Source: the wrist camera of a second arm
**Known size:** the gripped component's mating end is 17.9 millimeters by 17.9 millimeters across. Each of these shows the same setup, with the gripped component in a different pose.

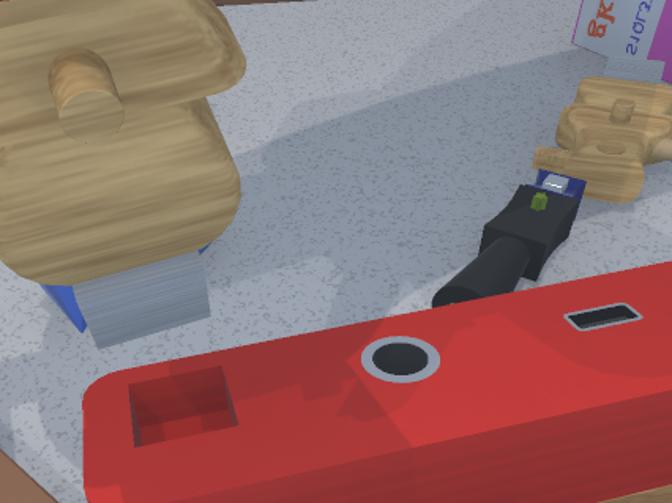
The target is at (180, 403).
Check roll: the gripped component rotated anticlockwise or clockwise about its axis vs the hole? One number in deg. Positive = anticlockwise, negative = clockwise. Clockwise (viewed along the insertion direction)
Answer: +5
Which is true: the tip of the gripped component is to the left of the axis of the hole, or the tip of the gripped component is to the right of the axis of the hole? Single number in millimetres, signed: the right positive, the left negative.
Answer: -2.3
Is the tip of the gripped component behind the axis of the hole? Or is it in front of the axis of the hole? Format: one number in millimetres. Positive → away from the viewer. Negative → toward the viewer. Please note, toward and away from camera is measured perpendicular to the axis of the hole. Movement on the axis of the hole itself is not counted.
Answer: +1.2
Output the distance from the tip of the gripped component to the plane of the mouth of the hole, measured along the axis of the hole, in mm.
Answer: 23.7 mm

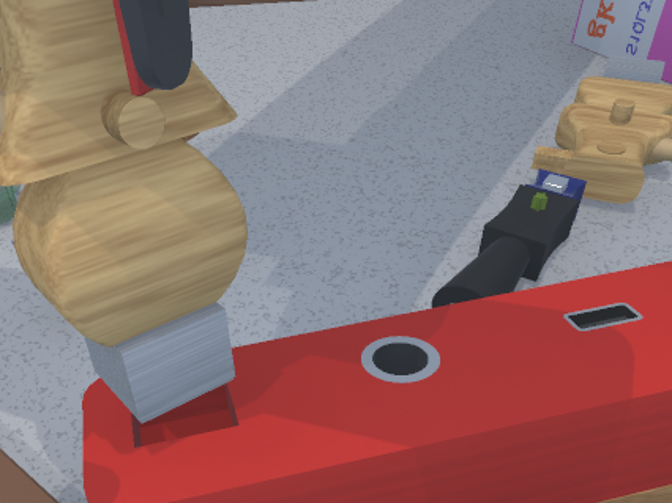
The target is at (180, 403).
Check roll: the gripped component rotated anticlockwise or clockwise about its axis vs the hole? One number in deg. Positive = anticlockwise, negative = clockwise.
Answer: +22
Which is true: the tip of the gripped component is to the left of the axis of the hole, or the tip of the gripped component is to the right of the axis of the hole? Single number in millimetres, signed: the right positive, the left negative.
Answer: -1.8
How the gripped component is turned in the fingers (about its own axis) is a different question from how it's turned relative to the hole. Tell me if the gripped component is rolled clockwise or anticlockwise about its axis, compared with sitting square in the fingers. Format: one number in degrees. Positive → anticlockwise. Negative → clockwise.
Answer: -31
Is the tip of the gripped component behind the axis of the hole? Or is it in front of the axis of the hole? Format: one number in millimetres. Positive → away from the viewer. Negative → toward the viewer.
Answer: -1.5
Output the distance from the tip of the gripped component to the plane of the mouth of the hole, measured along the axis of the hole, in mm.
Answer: 7.7 mm

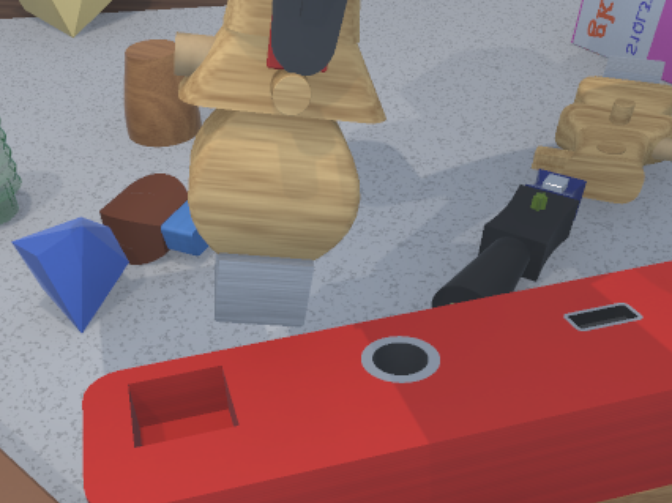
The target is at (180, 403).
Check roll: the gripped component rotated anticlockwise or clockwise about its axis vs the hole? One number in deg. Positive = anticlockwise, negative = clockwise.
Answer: -9
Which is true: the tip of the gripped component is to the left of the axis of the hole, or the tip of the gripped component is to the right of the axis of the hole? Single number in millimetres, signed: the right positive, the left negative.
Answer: +17.6
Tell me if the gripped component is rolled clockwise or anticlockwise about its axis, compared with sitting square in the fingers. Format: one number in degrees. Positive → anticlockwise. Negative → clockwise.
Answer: -9
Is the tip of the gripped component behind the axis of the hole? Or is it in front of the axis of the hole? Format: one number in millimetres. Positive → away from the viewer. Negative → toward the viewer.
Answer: +26.0
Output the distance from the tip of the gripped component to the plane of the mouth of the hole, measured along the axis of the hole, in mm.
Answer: 3.1 mm

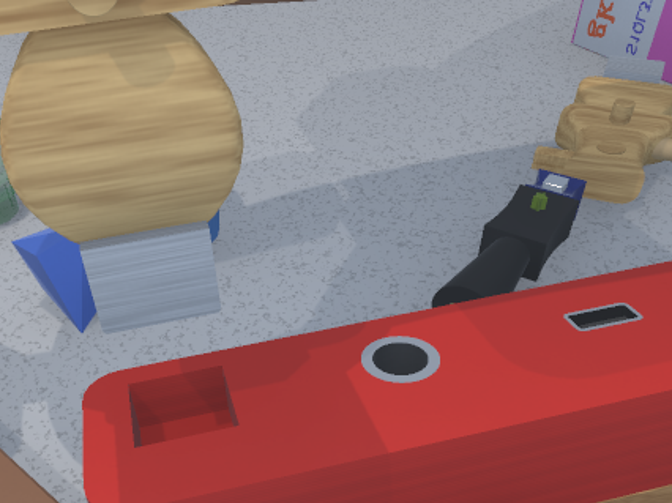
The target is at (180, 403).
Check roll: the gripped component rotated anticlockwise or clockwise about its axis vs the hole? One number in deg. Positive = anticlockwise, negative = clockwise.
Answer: 0
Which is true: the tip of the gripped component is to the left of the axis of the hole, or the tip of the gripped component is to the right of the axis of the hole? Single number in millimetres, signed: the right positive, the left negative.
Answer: 0.0
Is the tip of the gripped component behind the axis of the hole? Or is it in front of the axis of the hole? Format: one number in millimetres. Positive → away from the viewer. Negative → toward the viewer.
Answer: 0.0
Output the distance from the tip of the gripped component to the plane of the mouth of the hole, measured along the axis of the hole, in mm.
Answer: 22.8 mm

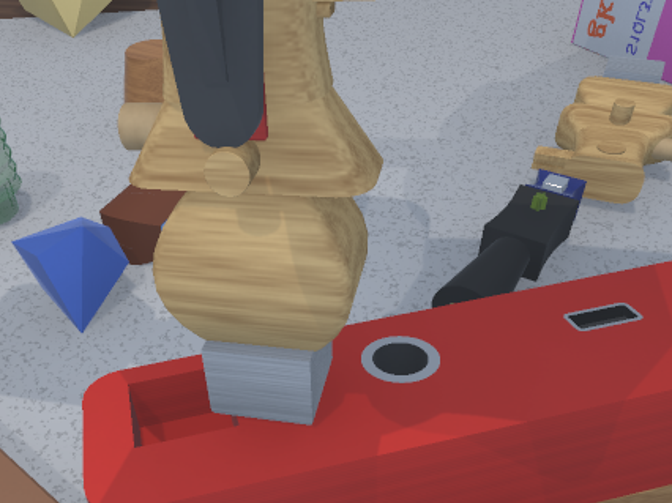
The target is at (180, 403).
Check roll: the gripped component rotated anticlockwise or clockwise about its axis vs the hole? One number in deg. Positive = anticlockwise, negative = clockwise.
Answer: -28
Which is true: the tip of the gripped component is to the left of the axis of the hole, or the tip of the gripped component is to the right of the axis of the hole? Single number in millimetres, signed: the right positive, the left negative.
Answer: +17.1
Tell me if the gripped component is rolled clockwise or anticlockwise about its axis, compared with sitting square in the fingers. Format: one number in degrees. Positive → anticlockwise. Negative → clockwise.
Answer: 0
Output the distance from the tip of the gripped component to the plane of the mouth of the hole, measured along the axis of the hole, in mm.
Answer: 1.1 mm

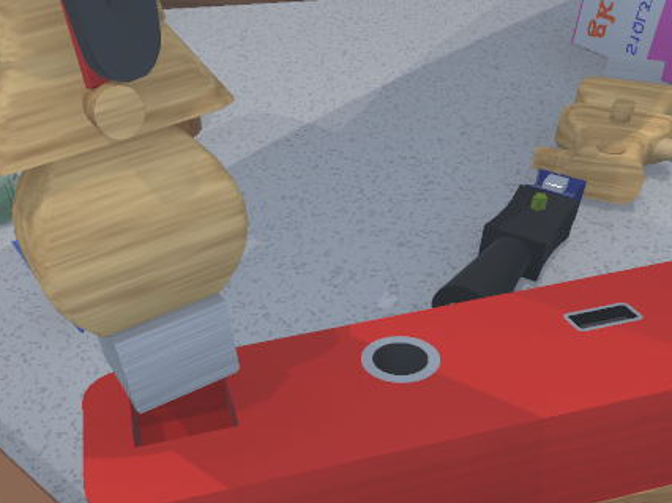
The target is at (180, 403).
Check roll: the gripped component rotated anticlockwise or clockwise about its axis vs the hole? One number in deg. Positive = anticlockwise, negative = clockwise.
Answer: +15
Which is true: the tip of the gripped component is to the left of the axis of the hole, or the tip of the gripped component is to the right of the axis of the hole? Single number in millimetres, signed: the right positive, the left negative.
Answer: -0.3
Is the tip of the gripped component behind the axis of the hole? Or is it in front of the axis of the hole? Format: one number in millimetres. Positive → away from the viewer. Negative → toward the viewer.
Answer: -1.6
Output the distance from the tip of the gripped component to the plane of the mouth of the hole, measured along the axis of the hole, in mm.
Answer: 9.8 mm

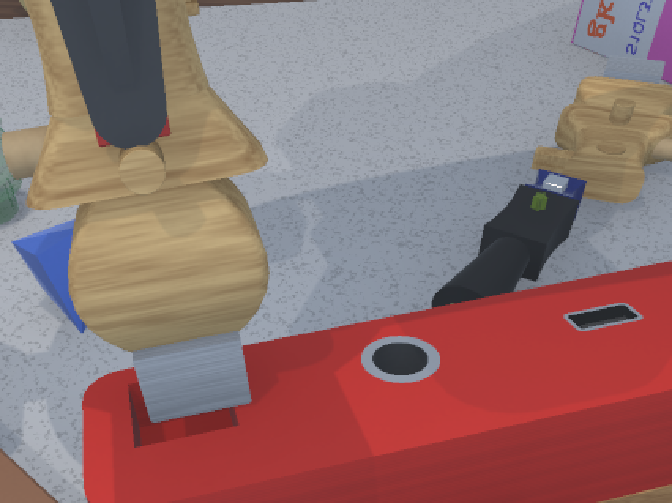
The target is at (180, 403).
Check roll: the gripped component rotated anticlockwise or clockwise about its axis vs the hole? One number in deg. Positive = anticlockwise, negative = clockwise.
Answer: -3
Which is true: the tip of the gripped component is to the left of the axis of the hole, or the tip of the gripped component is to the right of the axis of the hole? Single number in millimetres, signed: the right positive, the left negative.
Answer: +3.7
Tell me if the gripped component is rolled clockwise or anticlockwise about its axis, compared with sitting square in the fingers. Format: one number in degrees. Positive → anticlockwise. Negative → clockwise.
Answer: -2
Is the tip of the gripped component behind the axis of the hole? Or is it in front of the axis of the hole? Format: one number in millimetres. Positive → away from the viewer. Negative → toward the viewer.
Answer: +4.3
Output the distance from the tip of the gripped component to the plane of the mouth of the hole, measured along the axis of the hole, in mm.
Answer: 0.5 mm

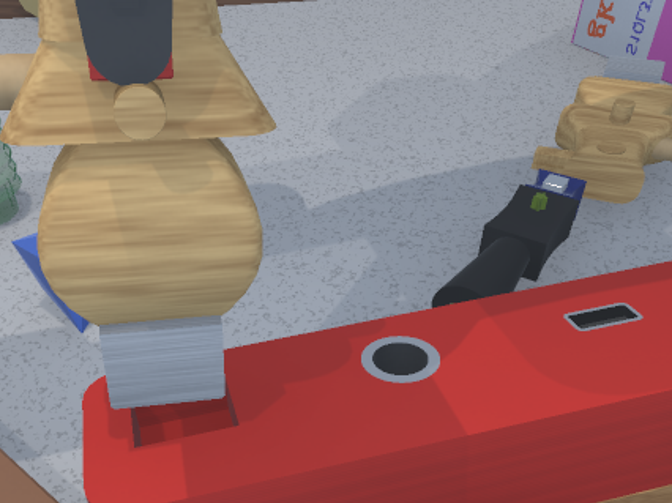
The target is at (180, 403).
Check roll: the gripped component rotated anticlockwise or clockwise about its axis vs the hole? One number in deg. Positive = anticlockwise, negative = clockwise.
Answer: -3
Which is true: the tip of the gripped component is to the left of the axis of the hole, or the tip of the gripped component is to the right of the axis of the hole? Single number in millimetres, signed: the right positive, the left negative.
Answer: -1.4
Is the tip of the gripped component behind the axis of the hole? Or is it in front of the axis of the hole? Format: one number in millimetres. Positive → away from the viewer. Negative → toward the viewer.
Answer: -2.9
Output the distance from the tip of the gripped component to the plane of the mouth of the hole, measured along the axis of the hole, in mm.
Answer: 9.6 mm
